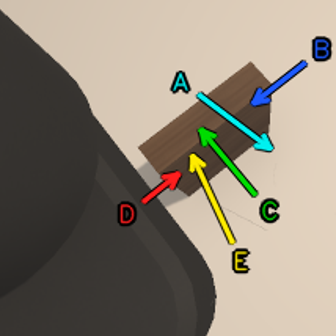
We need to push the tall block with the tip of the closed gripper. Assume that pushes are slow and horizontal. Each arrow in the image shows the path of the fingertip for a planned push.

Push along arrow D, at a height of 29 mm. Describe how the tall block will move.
It slides along with almost no turn.
